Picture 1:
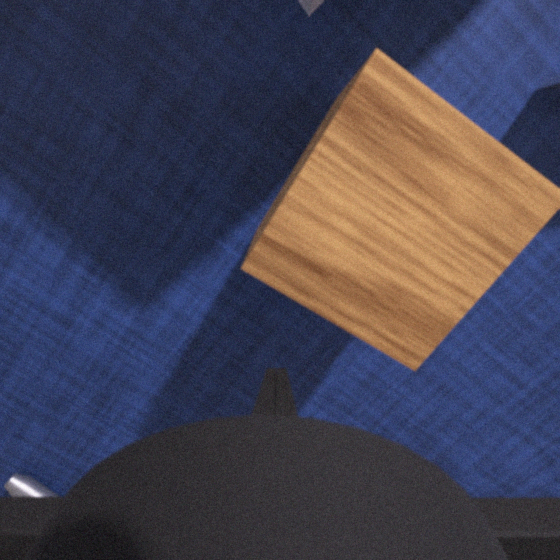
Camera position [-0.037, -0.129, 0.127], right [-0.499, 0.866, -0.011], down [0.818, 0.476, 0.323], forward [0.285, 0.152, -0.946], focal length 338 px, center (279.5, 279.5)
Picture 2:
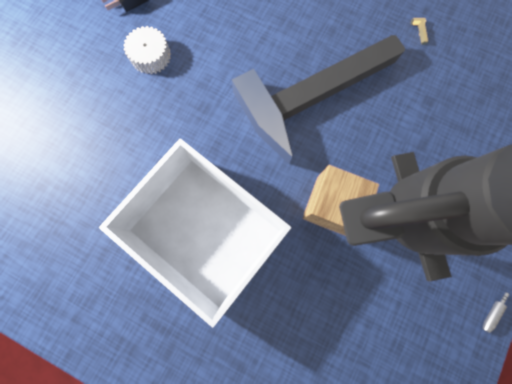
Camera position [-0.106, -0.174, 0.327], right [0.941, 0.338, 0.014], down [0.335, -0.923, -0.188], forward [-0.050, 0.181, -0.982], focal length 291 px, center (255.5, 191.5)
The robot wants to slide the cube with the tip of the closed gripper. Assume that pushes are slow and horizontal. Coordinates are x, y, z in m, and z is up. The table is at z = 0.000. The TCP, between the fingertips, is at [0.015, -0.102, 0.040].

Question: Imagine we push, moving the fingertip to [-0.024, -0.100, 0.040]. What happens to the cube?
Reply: It slides along with almost no turn.

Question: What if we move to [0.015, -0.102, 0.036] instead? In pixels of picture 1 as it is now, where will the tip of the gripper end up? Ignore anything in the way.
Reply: [277, 365]

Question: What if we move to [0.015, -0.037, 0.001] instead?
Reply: [406, 384]

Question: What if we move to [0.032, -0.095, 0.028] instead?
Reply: [269, 394]

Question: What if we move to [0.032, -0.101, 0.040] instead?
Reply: [251, 413]

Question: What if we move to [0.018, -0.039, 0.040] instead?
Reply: [436, 463]

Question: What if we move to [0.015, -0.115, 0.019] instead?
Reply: [244, 320]
